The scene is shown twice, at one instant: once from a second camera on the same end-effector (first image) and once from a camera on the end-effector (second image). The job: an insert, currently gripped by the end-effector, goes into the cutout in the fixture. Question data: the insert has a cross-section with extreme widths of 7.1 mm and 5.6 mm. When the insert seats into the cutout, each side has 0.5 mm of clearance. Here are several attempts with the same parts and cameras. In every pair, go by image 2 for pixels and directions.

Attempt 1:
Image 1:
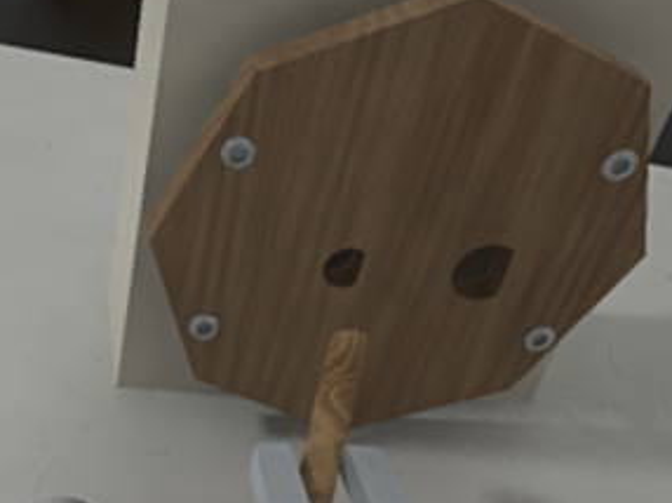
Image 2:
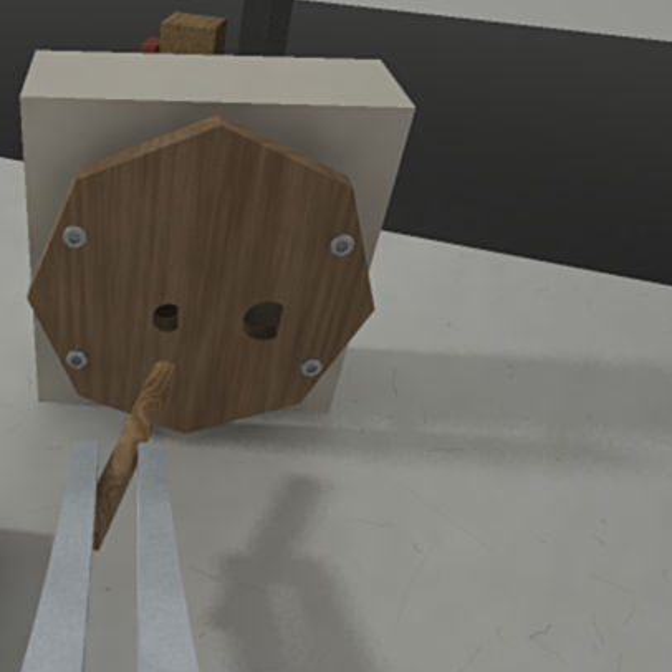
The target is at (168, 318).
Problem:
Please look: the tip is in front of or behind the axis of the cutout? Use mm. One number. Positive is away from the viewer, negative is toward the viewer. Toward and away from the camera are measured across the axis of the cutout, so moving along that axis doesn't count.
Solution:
6.9

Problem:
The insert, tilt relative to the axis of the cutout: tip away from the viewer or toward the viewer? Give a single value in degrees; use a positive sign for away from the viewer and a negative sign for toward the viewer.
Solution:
-6

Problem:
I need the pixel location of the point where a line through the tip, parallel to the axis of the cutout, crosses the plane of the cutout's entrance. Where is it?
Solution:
(166, 341)

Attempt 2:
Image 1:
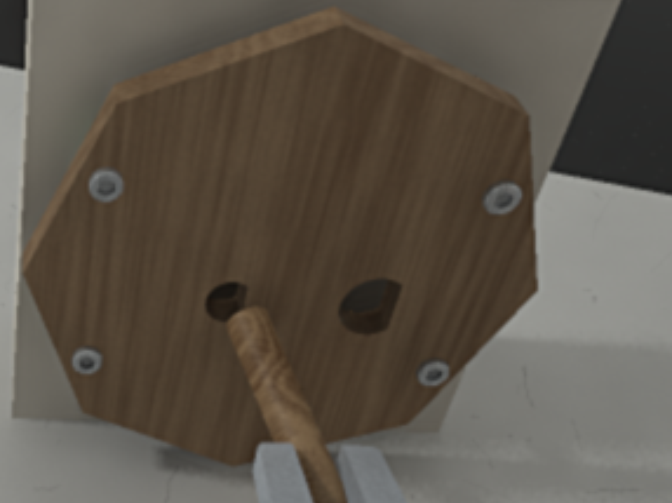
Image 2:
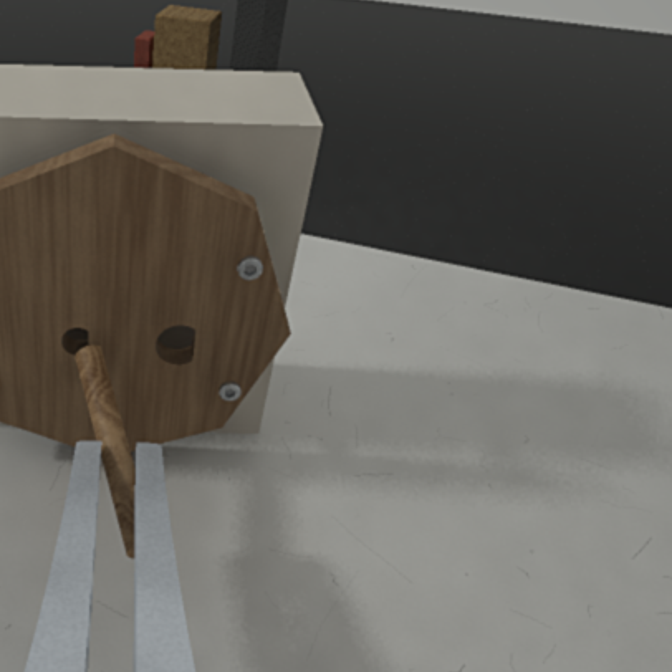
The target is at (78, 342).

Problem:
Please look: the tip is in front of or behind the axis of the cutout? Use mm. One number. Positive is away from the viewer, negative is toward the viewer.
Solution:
1.4

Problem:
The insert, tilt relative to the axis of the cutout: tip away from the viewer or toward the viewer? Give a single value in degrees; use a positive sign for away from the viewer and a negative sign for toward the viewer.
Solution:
-16

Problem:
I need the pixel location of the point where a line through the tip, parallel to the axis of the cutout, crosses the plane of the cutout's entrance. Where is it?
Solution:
(90, 348)

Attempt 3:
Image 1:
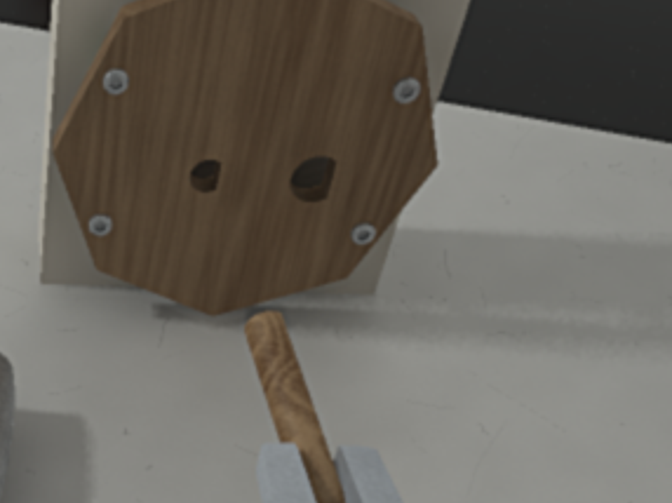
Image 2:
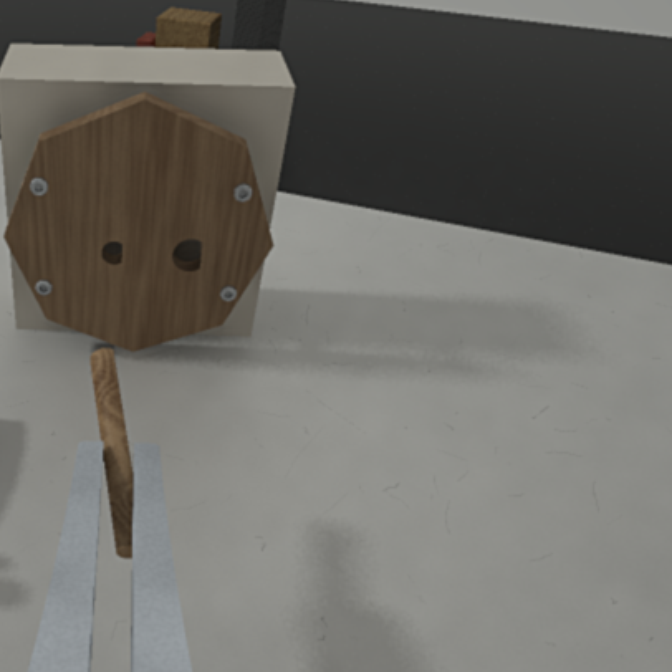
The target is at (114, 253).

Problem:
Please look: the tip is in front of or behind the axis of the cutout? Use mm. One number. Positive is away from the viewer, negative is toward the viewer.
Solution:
-10.9

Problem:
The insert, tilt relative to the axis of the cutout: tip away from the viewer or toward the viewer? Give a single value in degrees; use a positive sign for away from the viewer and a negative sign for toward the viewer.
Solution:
-14

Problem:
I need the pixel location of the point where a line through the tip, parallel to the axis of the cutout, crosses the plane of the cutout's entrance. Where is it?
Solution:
(113, 220)
